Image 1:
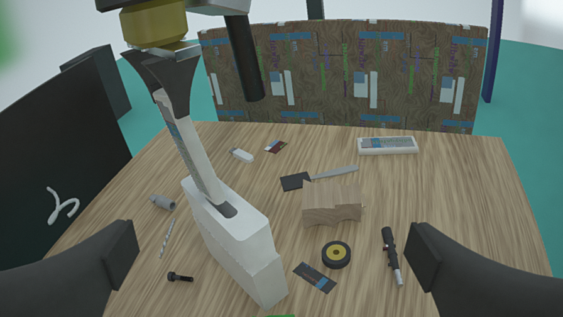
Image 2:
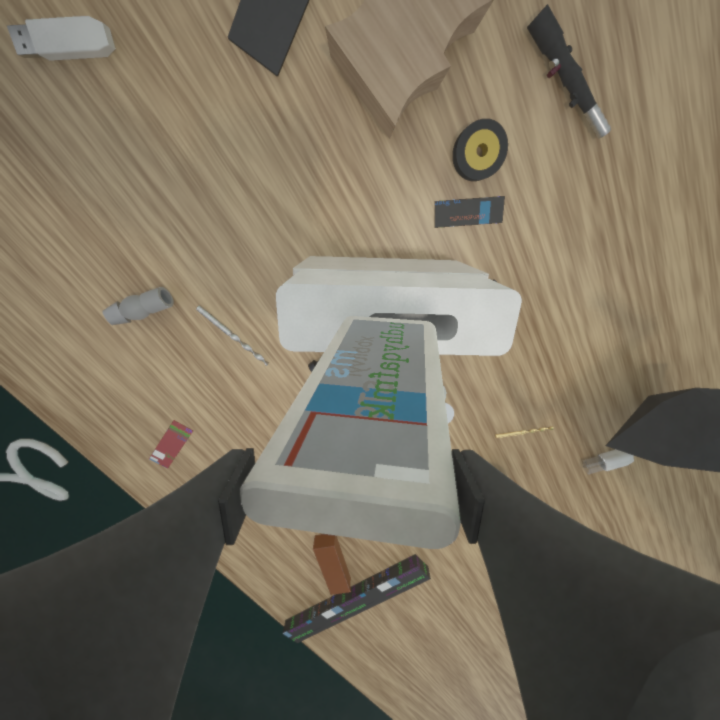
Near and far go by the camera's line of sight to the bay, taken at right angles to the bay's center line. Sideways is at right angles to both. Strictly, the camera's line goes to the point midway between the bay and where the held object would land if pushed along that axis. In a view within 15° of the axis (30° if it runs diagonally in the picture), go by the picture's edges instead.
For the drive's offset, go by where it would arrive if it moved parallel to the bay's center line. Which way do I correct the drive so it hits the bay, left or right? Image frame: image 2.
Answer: right
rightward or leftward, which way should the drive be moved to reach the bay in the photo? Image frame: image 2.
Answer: rightward
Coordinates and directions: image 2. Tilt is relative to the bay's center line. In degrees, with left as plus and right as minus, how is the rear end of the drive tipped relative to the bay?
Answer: +10°
